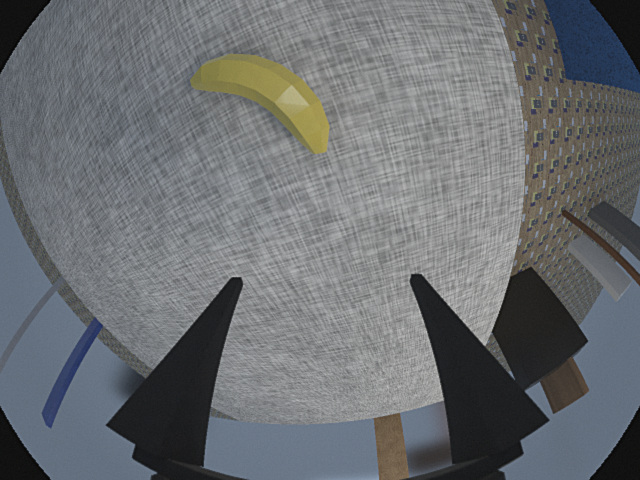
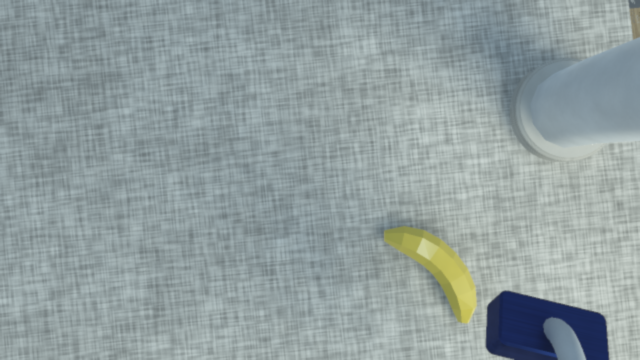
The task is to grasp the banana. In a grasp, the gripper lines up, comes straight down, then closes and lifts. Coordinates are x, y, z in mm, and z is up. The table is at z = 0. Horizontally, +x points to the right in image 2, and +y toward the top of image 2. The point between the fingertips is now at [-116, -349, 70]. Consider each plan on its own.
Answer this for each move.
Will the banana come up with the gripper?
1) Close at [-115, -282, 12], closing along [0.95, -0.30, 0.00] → No.
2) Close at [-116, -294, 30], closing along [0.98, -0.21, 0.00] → No.
